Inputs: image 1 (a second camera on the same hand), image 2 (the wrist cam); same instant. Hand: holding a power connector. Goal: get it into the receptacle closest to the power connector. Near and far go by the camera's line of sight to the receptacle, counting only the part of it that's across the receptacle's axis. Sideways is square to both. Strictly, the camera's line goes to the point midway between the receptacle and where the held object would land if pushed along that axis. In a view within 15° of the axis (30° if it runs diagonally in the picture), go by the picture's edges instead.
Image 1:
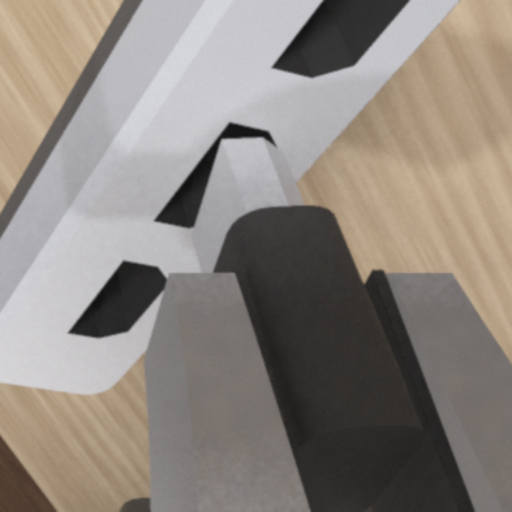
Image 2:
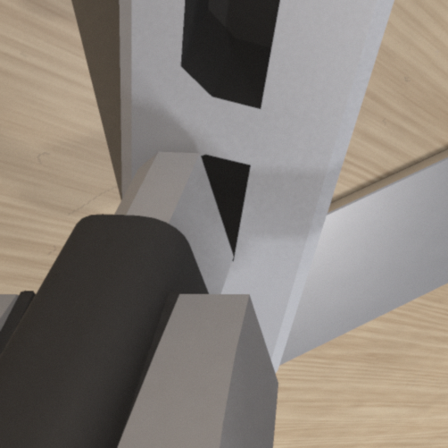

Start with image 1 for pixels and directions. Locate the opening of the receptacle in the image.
(220, 181)
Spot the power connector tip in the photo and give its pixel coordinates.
(237, 187)
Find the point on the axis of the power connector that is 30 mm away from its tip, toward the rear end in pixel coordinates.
(323, 439)
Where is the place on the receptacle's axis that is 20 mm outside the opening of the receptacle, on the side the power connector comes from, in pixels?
(263, 336)
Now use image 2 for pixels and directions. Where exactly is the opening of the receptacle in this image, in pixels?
(207, 209)
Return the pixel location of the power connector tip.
(186, 206)
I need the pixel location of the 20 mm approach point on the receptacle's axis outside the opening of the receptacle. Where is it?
(154, 364)
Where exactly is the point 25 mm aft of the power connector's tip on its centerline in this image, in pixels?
(98, 412)
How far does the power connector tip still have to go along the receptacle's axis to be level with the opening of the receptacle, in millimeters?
0.3 mm
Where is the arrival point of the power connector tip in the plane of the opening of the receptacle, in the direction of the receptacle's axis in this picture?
(187, 204)
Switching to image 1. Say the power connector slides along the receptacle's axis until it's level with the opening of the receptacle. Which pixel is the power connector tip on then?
(236, 185)
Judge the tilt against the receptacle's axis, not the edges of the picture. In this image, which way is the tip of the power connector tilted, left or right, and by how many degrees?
Left, 2 degrees
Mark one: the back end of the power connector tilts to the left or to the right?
right
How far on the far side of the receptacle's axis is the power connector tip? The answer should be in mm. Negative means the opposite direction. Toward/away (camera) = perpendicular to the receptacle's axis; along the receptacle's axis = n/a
1.5
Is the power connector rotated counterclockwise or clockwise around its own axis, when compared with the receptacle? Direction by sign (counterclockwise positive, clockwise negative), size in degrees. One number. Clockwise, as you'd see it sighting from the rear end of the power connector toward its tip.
18
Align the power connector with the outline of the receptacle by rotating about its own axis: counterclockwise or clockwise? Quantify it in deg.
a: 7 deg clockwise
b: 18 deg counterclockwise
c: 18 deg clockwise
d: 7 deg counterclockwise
c
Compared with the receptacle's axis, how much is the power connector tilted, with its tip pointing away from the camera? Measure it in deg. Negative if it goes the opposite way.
-1
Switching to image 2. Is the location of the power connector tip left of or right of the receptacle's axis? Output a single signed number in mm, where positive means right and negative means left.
-2.2
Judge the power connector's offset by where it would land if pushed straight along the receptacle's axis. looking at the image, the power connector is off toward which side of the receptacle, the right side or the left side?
the left side
